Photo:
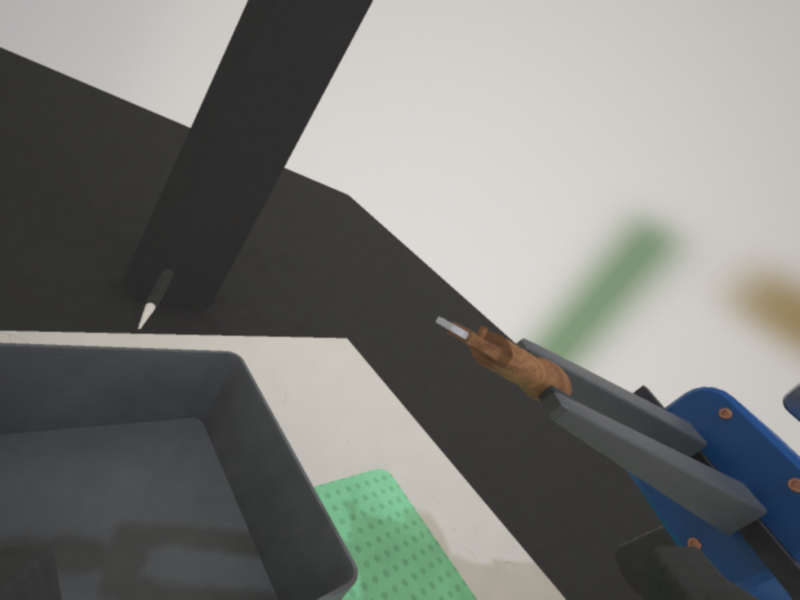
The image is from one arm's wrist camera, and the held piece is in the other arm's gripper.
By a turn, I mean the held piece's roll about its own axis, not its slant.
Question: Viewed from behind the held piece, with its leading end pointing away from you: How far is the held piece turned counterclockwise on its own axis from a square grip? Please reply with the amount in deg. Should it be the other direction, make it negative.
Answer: -25
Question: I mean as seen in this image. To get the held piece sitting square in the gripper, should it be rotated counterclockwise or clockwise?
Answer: clockwise
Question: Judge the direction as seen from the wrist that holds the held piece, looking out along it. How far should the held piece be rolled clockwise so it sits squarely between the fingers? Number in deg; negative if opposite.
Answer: -25
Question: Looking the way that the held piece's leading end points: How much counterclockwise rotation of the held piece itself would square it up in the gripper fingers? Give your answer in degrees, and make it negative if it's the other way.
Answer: +25
